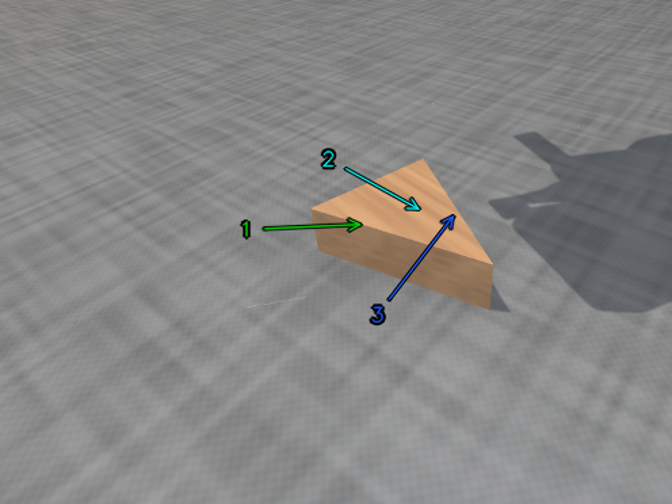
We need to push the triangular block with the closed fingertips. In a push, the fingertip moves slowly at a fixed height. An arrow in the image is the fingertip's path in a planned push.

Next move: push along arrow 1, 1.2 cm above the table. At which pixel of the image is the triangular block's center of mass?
[406, 227]

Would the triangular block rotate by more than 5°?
No.
